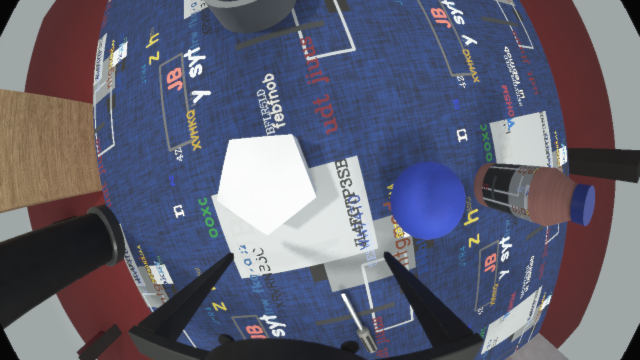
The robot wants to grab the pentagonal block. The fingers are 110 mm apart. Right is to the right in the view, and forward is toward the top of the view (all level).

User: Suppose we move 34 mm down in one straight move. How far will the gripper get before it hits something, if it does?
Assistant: All the way

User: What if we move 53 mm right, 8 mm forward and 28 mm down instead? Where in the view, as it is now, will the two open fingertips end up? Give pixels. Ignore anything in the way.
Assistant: (306, 234) and (430, 227)

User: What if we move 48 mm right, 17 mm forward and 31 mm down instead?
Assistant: (301, 224) and (426, 218)

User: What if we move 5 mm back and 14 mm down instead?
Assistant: (240, 253) and (378, 252)

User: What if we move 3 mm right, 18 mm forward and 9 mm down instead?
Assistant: (239, 229) and (386, 227)
